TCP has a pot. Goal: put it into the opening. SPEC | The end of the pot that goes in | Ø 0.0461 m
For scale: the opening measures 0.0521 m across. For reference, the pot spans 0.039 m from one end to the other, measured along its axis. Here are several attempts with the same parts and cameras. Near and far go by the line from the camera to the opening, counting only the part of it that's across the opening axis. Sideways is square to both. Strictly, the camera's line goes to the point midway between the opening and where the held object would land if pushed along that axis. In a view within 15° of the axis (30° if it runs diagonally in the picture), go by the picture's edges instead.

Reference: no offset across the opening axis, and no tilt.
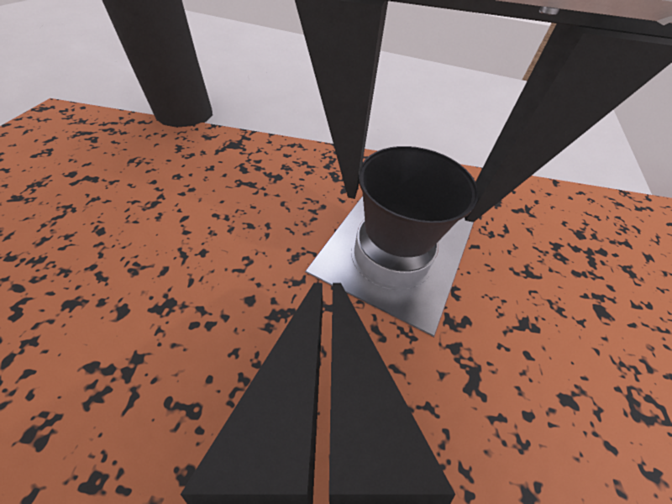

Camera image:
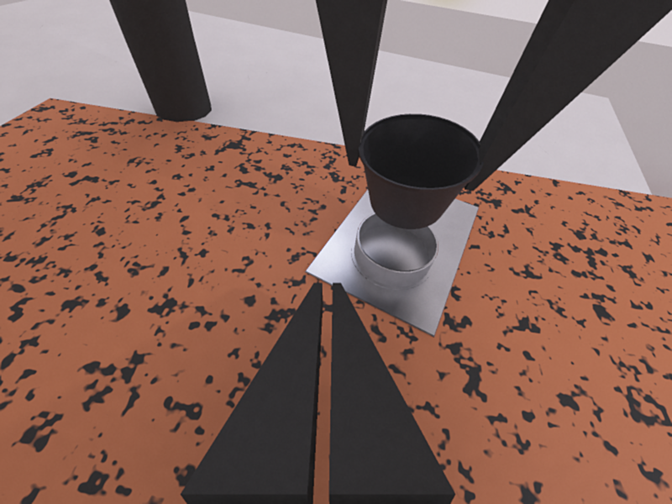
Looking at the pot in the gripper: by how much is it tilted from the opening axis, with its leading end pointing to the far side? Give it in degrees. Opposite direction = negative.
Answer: 4

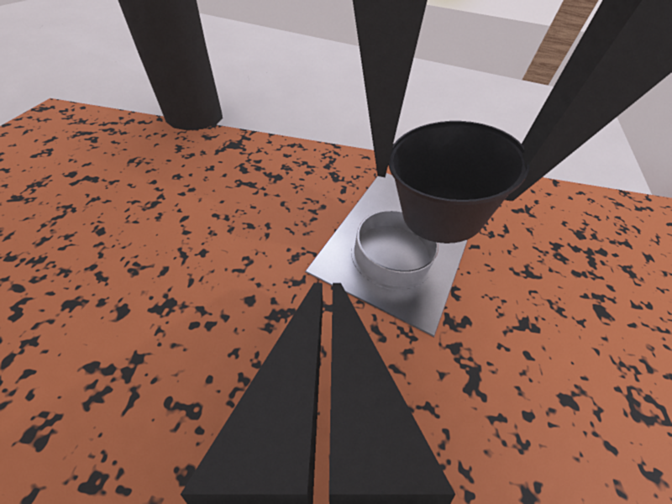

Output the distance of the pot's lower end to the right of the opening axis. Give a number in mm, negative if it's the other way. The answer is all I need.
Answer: 20

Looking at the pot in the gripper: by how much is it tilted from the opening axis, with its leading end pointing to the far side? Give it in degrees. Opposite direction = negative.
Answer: 5
